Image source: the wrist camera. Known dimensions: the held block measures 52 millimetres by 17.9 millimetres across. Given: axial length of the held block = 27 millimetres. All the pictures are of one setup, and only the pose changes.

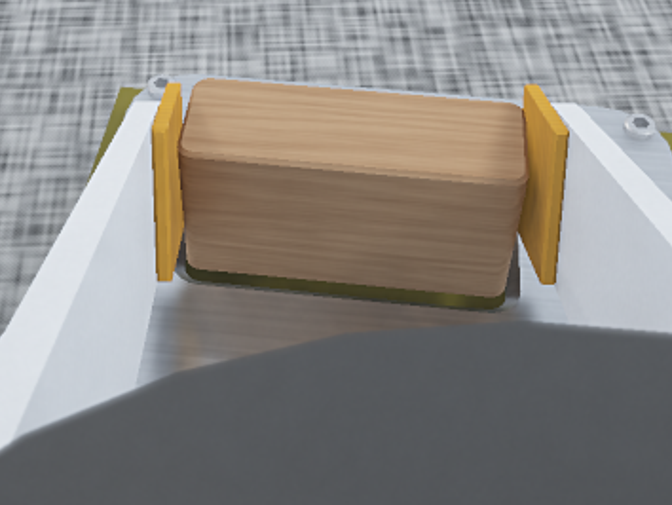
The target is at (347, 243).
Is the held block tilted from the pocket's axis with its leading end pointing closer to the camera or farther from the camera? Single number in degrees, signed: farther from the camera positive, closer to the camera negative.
0.0

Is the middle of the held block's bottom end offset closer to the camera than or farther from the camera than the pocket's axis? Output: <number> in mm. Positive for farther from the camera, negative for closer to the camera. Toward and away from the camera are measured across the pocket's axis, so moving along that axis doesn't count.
-0.1
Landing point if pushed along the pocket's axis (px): (347, 244)
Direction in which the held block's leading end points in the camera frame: [-0.01, 0.74, 0.68]
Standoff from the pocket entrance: 0.2 mm

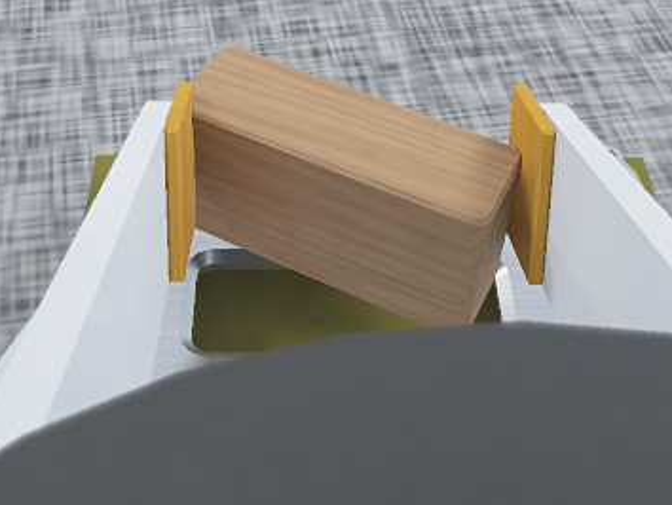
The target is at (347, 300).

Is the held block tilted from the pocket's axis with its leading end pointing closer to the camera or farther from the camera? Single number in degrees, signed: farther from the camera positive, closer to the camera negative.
-0.6

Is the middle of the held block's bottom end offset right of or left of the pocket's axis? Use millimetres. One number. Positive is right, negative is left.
-2.4

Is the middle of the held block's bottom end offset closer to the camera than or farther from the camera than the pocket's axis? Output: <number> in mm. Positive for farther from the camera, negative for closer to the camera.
2.9
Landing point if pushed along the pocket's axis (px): (334, 286)
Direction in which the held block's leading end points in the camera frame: [-0.03, 0.74, 0.67]
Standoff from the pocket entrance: 11.4 mm

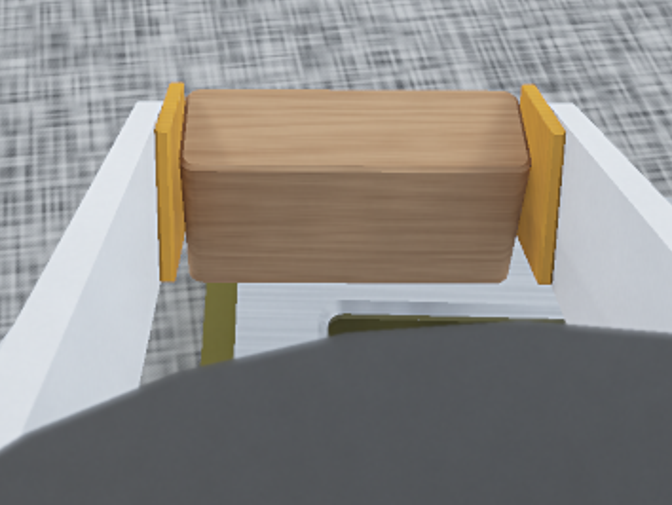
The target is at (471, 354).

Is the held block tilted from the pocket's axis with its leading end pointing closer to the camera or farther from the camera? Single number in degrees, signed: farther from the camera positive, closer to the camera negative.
-2.2

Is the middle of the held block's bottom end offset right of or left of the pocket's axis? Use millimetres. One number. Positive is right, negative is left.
-25.0
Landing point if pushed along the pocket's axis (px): (335, 343)
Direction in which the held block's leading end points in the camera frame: [-0.01, 0.74, 0.68]
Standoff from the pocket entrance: 30.2 mm

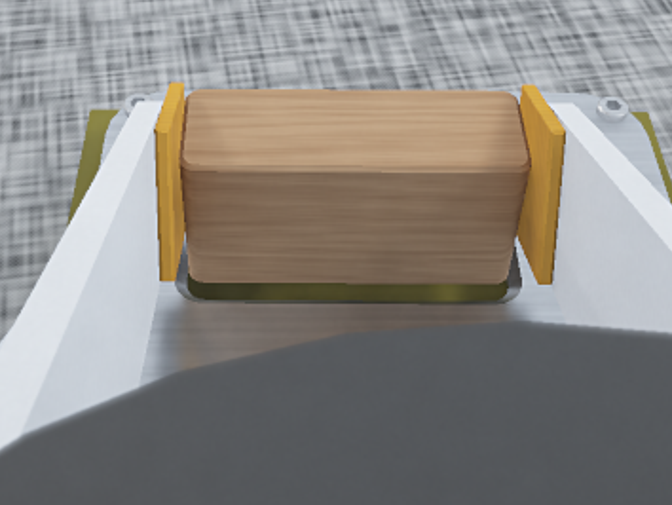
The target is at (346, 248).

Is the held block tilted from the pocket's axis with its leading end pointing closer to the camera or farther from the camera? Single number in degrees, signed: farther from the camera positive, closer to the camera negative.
0.0

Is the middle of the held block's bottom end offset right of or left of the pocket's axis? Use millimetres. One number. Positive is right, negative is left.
0.0

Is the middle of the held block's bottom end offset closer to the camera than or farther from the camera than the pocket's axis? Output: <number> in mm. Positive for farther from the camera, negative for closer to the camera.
0.0
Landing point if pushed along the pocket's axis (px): (346, 248)
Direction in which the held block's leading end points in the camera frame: [-0.01, 0.74, 0.68]
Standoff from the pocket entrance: 1.4 mm

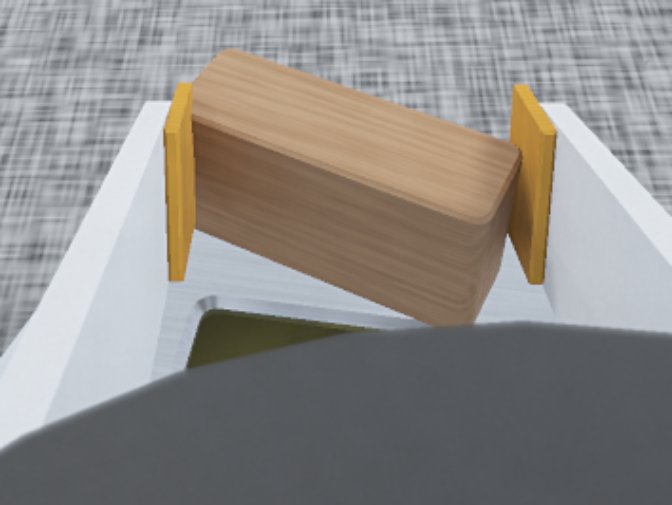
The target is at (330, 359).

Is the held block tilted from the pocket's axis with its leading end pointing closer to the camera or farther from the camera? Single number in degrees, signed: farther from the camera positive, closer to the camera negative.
0.2

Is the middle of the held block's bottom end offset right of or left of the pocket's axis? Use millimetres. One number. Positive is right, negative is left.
2.0

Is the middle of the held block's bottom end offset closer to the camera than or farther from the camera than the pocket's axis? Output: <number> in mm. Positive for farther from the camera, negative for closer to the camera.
2.0
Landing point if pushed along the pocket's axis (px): (340, 350)
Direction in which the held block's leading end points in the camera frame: [-0.01, 0.74, 0.68]
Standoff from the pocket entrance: 30.3 mm

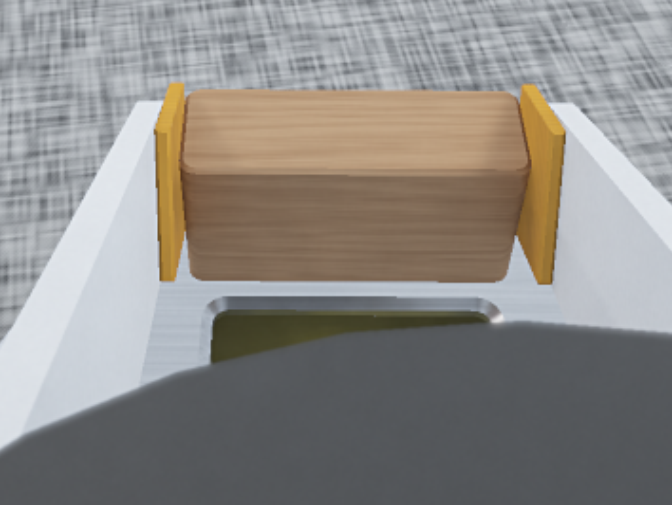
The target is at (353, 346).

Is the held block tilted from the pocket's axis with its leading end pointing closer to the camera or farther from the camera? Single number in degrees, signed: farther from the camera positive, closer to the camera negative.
0.9

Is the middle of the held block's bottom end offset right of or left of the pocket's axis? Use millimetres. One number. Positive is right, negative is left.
-2.4

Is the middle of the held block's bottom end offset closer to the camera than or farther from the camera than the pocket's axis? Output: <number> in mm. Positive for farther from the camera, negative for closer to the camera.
1.2
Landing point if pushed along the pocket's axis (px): (341, 340)
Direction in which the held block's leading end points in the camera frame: [-0.01, 0.72, 0.70]
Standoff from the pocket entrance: 28.8 mm

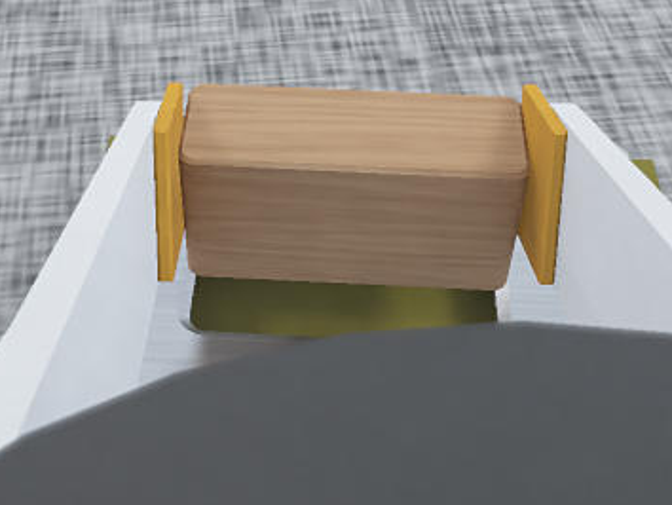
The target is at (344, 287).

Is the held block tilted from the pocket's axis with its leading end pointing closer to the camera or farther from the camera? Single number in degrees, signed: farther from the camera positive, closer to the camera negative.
-0.1

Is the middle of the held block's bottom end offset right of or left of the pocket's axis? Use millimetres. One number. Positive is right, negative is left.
0.0

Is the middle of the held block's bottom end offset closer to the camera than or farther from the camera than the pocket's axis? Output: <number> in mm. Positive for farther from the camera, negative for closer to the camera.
0.0
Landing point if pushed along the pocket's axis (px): (344, 287)
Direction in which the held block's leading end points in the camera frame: [-0.01, 0.74, 0.68]
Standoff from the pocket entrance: 11.8 mm
